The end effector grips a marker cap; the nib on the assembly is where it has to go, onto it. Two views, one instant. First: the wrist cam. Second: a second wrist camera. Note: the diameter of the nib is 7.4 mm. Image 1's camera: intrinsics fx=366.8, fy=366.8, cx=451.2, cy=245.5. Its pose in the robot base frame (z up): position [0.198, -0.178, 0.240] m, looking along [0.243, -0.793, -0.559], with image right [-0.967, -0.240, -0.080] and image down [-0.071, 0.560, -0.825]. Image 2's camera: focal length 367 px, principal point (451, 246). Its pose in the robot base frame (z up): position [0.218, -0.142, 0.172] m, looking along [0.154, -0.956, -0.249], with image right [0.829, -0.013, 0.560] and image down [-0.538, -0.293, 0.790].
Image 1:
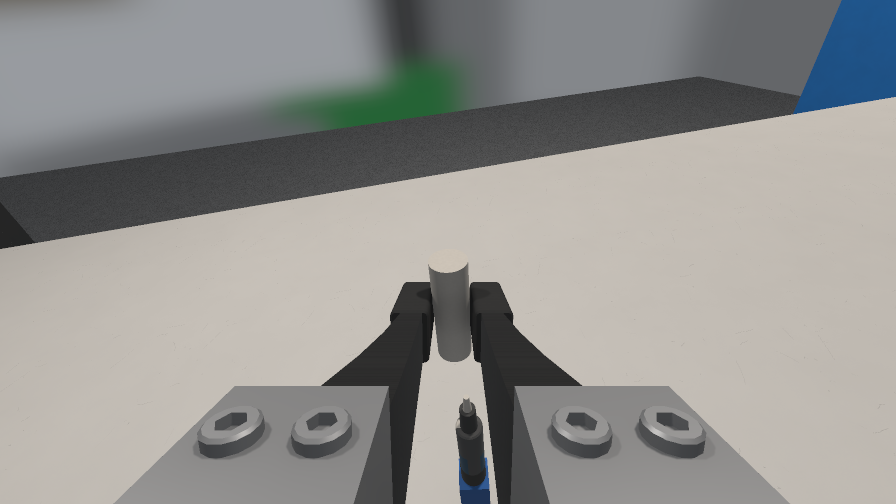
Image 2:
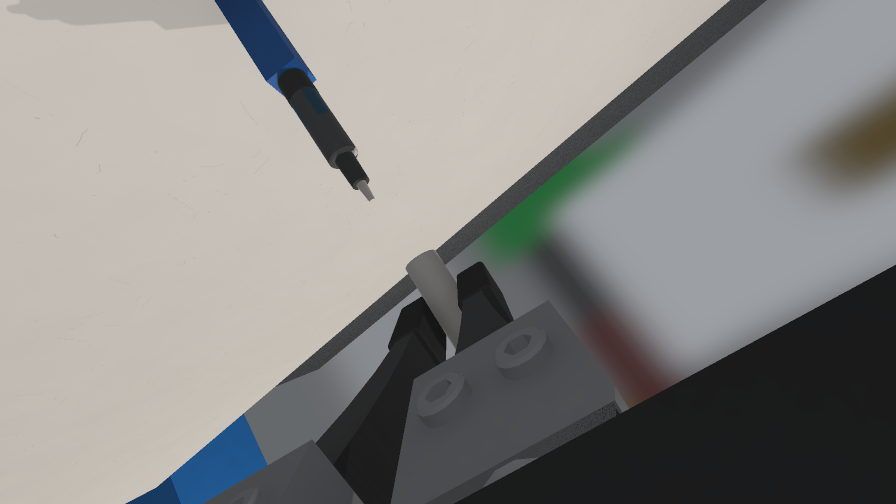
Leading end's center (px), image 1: (454, 348)
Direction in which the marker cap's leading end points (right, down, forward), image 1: [0.06, 0.83, 0.56]
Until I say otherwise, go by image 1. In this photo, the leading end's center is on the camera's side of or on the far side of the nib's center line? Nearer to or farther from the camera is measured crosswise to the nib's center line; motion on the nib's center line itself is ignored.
Far side
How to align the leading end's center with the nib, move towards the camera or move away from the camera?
Towards
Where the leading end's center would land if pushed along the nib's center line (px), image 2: (378, 197)
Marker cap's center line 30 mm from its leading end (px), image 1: (449, 282)
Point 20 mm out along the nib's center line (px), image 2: (402, 246)
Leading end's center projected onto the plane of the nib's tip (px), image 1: (460, 395)
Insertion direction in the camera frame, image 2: [-0.56, -0.79, 0.25]
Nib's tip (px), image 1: (466, 396)
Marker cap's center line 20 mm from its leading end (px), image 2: (453, 310)
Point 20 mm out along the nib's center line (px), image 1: (462, 363)
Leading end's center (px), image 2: (420, 259)
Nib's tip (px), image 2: (372, 200)
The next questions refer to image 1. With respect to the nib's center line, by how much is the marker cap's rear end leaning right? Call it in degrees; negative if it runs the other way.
1
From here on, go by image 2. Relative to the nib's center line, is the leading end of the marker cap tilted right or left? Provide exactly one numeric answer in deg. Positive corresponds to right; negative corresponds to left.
1
